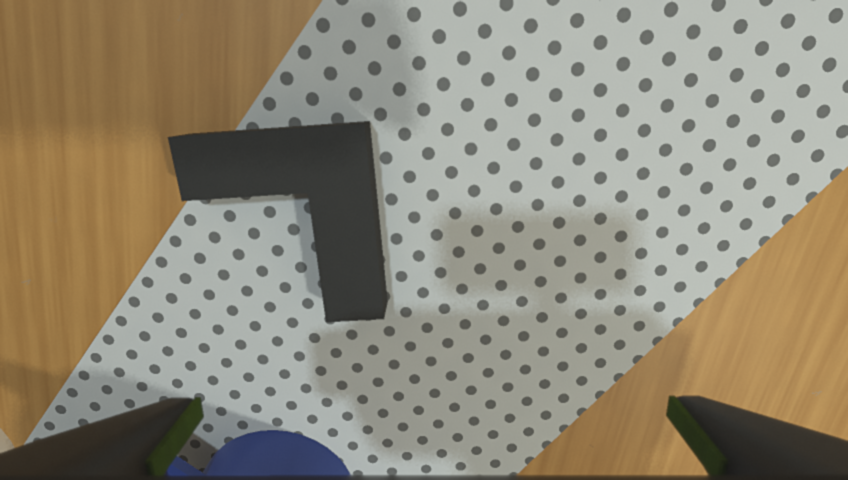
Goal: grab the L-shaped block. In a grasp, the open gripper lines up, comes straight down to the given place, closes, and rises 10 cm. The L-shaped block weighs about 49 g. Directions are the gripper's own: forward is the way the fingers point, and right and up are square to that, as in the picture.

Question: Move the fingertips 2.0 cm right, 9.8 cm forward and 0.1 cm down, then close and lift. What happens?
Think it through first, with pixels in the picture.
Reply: Open fingertips: (357, 261) and (601, 259)
Their height above the table: 1.0 cm
Way in: a finger hits the L-shaped block at (352, 273).
Answer: A finger hits the L-shaped block on the way in.
